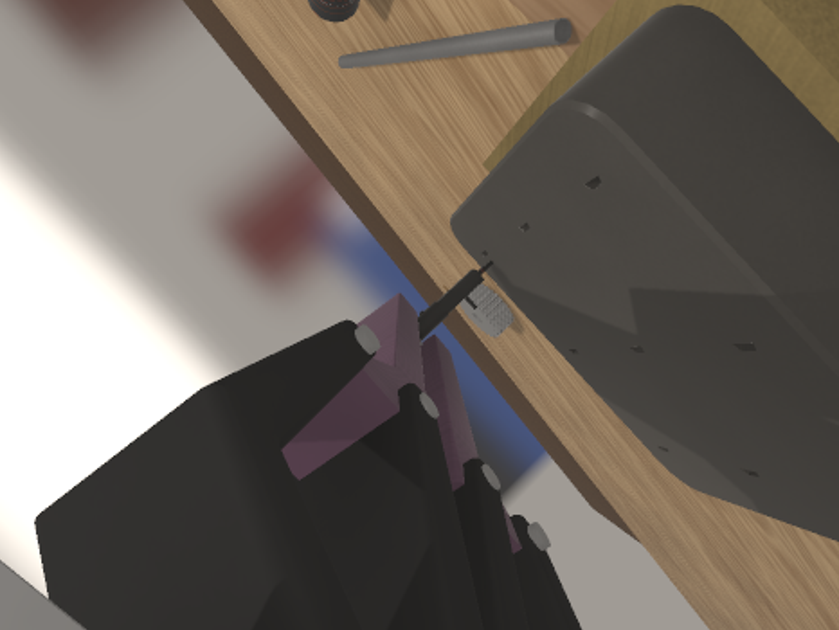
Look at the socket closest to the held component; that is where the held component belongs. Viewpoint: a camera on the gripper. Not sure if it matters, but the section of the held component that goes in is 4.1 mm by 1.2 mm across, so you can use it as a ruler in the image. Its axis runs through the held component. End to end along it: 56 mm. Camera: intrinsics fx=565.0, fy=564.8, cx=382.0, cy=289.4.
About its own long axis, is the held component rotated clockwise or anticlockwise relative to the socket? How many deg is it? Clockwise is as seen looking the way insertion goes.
Can't tell exactly from this view: somewhere between 7° clockwise and 48° anticlockwise. A closer look or another angle would help.
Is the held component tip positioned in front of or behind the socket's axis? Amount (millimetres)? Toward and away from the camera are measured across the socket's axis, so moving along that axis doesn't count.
Behind, 1.1 mm
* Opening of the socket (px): (484, 254)
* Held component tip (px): (490, 262)
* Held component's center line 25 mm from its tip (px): (423, 325)
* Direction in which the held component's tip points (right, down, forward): [0.73, -0.66, 0.16]
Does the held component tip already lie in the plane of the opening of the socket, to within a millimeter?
Yes
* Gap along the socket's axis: 0.1 mm
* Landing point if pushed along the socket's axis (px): (490, 262)
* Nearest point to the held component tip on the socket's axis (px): (484, 254)
